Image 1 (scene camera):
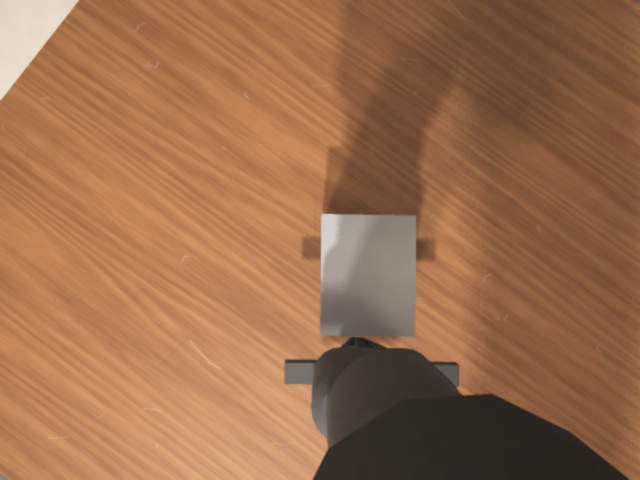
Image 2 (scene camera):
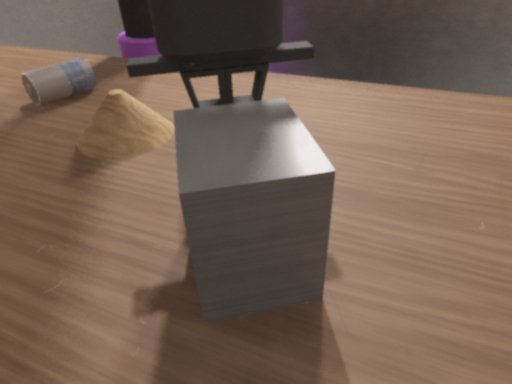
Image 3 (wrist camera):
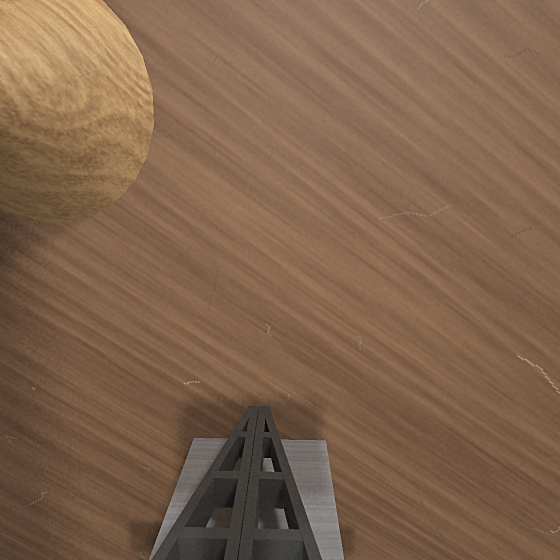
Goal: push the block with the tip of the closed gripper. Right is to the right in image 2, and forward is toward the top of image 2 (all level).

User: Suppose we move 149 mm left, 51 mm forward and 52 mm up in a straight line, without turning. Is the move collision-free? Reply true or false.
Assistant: true
